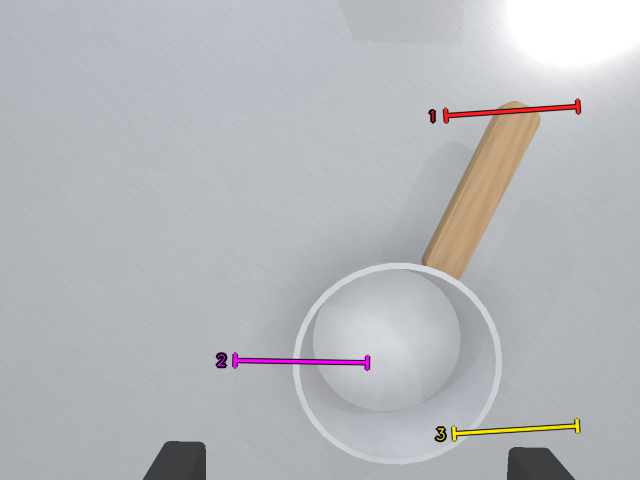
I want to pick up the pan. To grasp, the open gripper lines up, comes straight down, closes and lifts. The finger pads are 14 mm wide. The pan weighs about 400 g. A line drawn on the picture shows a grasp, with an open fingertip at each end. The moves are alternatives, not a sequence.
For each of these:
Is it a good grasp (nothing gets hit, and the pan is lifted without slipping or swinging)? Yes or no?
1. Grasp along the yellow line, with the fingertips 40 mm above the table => No
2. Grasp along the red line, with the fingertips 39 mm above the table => No
